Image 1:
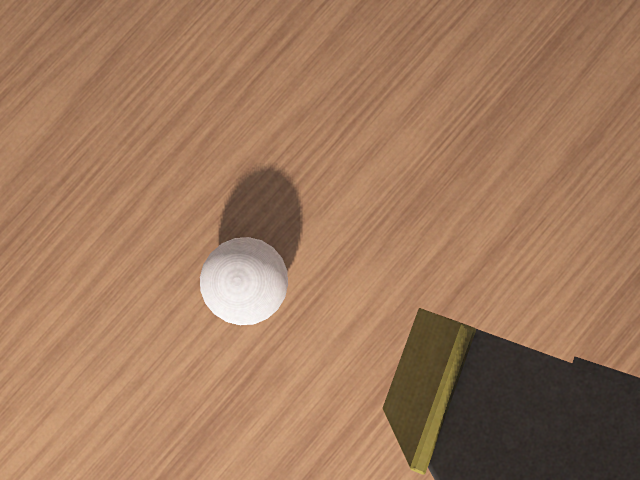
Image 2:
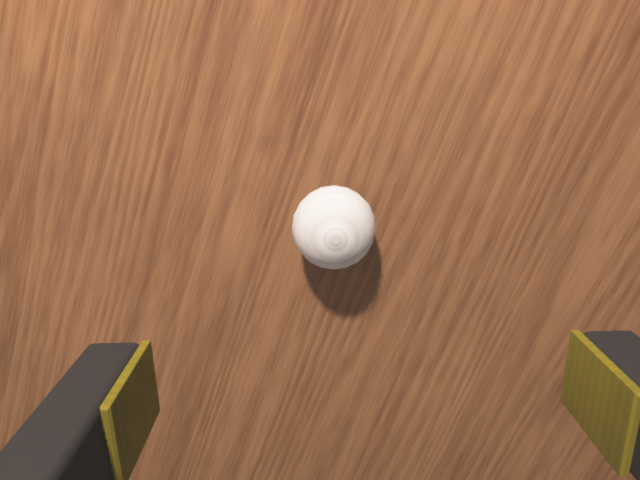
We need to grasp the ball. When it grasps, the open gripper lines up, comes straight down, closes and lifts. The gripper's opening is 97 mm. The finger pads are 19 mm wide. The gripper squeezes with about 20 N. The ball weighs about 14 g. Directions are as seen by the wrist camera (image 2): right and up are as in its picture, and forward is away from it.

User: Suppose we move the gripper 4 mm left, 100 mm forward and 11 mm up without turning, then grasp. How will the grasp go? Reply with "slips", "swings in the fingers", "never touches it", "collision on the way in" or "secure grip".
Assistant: slips

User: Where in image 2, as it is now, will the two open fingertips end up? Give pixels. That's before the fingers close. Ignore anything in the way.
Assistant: [220, 288] and [444, 283]

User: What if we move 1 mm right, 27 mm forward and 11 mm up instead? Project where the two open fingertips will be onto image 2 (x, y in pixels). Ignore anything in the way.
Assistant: [190, 313] and [524, 305]

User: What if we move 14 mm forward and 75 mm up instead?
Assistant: [173, 79] and [538, 71]

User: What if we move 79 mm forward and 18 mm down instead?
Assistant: [220, 367] and [468, 361]

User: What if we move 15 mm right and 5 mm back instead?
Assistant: [213, 381] and [638, 370]

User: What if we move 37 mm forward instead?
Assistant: [194, 343] and [507, 336]

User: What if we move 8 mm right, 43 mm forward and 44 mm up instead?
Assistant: [223, 202] and [525, 195]
